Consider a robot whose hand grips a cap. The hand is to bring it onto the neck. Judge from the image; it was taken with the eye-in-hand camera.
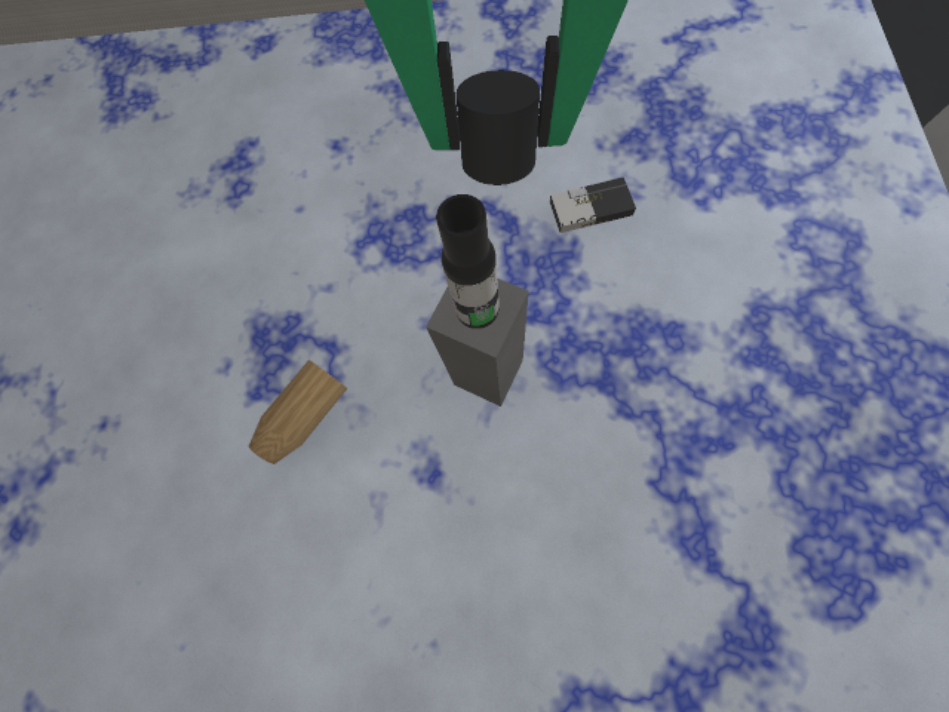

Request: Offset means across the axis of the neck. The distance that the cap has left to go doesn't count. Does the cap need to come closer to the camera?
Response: Yes.

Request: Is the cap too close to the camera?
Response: No.

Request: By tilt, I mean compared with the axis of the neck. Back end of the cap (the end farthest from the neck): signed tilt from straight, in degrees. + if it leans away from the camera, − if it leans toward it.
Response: 15.6°

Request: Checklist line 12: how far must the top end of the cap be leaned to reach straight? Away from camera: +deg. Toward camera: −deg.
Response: -15.6°

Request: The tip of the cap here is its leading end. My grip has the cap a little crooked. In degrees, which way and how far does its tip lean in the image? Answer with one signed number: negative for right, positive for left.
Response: 2.4°

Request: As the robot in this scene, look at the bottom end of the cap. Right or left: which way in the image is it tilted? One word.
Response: left

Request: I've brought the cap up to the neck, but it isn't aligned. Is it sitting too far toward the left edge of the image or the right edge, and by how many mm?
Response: The right edge, 11.1 mm

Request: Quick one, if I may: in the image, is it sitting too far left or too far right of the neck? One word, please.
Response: right
